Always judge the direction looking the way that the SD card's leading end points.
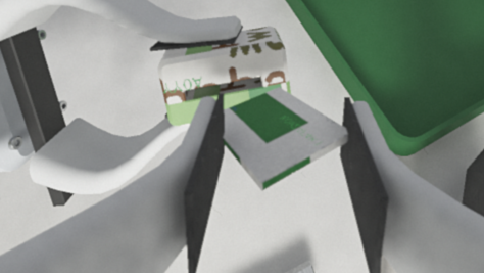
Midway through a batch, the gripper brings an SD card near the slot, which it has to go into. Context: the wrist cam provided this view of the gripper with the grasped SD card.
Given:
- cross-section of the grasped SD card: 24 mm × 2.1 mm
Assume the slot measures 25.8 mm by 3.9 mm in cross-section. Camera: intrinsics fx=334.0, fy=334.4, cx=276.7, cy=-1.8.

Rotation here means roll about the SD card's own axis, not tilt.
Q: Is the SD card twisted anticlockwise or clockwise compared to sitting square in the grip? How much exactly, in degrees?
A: 11° anticlockwise
